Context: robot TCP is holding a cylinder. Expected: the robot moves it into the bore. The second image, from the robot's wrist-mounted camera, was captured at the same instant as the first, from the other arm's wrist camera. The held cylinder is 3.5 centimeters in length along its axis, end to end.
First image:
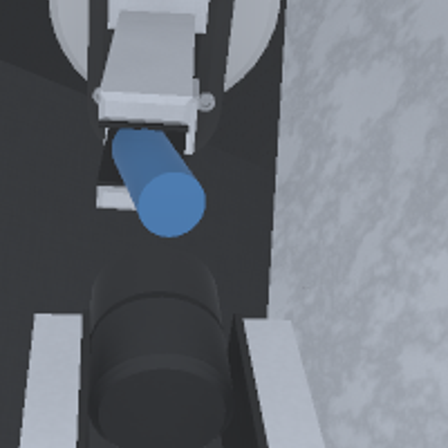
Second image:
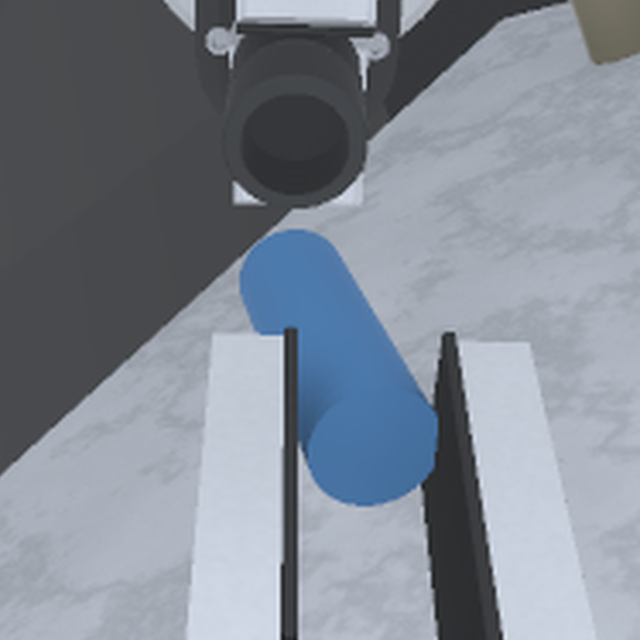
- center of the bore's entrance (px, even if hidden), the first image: (153,295)
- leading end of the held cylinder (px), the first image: (171,205)
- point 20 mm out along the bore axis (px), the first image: (148,221)
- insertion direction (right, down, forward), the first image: [-0.02, 0.63, -0.78]
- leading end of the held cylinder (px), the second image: (291,279)
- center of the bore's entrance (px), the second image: (295,145)
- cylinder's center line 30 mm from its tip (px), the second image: (361,419)
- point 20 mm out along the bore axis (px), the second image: (294,223)
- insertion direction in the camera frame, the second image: [0.02, -0.55, 0.83]
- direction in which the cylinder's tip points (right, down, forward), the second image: [-0.18, -0.44, 0.88]
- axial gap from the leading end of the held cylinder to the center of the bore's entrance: 25.0 mm
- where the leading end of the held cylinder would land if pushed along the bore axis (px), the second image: (292,175)
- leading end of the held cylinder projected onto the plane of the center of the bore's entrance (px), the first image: (181,295)
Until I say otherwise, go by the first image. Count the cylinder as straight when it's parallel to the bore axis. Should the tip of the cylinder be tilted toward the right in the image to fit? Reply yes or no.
no
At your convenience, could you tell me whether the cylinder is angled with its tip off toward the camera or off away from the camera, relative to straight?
Toward
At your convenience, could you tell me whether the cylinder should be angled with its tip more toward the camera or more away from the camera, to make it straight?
Away
